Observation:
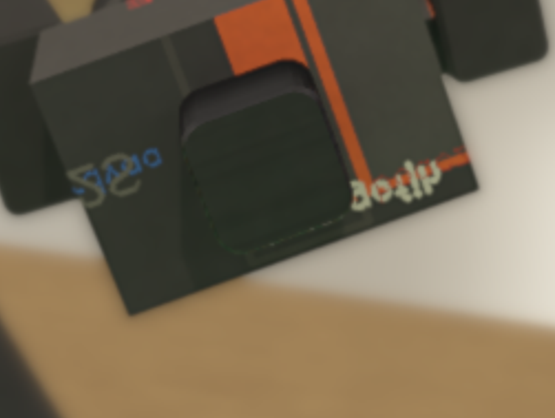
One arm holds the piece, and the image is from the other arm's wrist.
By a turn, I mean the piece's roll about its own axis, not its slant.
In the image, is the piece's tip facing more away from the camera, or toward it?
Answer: Toward

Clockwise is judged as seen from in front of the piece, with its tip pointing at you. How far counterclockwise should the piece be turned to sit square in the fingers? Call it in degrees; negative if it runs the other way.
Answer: -6

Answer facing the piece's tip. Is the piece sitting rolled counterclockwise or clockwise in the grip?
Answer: Counterclockwise
